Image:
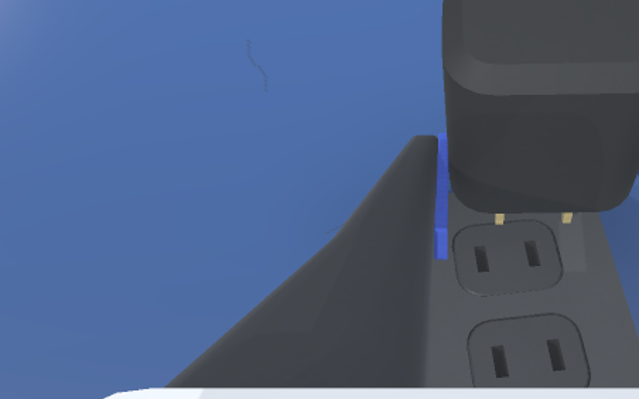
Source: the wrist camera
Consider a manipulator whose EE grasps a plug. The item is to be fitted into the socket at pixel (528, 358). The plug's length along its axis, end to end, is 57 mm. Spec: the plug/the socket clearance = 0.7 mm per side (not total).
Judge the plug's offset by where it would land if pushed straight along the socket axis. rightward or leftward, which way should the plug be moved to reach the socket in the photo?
rightward
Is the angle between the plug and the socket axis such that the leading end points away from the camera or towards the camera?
away
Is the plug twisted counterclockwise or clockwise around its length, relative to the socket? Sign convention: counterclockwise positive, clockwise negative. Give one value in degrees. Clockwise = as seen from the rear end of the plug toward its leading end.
-7
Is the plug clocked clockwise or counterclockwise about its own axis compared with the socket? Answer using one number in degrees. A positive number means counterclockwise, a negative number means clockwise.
-7
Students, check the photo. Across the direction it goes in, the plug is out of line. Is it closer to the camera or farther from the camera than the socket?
Farther
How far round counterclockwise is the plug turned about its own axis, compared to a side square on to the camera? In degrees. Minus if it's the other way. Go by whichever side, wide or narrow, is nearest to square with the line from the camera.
+10
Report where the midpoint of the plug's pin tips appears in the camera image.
[531, 209]
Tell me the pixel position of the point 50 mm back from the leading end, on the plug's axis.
[555, 47]
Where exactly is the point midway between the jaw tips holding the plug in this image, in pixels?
[538, 145]
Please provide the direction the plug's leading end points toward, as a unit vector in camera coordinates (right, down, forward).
[0.02, 0.51, 0.86]
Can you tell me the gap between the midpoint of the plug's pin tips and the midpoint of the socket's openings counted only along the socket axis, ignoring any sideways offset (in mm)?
41.2 mm
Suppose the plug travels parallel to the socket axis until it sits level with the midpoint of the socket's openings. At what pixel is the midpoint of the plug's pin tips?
[518, 317]
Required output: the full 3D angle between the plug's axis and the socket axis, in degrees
12°
